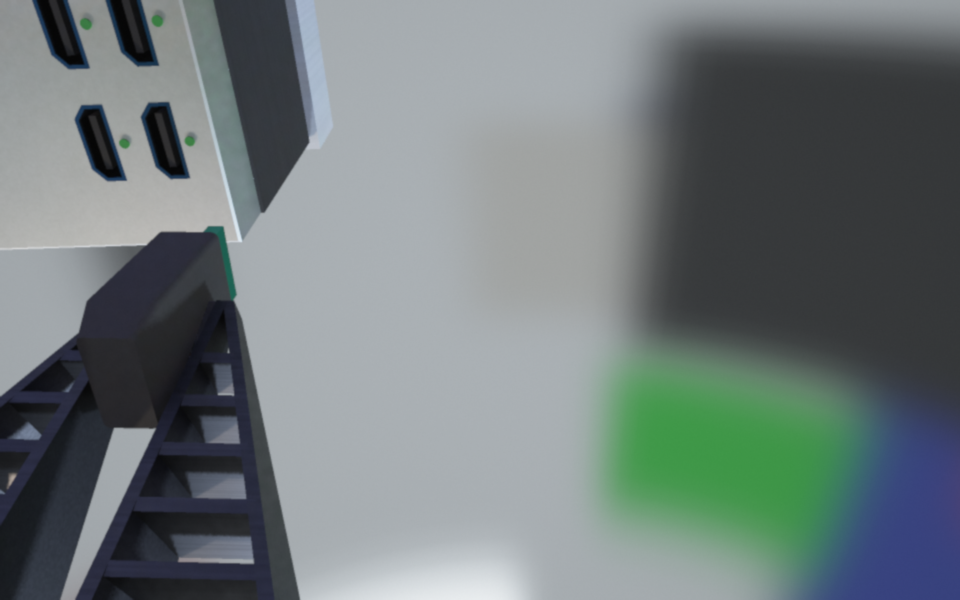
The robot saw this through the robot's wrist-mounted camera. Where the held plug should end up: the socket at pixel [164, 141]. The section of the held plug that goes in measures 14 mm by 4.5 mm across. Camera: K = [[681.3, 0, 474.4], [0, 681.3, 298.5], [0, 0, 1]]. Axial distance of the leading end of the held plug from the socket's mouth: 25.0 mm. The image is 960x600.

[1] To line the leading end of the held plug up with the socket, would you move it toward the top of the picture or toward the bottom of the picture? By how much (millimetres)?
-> Up, 13.7 mm
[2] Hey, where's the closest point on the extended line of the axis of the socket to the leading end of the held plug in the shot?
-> [106, 190]
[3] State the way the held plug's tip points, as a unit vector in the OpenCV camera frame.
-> [0.03, -0.49, 0.87]
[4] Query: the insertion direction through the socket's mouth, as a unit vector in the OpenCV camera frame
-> [0.01, -0.53, 0.85]
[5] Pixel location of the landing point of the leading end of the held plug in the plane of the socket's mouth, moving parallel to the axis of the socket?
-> [256, 204]
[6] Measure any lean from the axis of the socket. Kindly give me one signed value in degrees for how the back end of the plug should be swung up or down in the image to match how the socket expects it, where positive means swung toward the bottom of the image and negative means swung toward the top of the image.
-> +3°
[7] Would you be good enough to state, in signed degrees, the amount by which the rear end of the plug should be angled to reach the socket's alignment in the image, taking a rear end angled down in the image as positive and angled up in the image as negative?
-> +3°
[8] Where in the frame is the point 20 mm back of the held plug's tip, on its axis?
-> [173, 316]
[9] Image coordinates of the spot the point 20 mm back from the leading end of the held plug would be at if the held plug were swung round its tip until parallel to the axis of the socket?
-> [177, 321]
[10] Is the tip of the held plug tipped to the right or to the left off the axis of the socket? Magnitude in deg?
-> Right, 1°
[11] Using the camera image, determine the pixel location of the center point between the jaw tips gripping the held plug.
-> [181, 309]
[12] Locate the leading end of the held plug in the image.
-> [218, 260]
